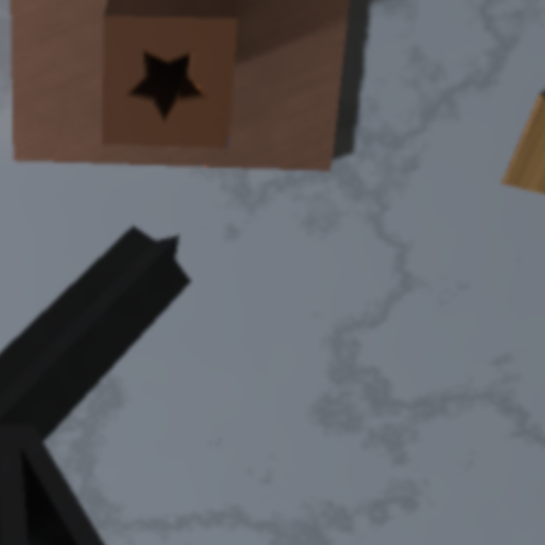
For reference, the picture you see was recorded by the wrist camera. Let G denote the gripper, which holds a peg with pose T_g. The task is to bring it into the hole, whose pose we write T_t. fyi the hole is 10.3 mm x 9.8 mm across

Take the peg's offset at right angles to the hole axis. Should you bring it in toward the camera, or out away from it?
In toward the camera
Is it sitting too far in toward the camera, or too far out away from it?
Too far out away from it
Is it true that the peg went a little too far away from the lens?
Yes
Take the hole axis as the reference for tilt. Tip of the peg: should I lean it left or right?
Left.
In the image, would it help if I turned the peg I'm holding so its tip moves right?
No
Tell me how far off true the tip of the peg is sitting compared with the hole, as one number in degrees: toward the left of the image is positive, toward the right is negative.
-21°
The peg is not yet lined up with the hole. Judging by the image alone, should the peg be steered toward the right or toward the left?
Toward the left
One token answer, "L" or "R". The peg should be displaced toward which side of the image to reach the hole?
L
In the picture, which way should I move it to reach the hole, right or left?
left
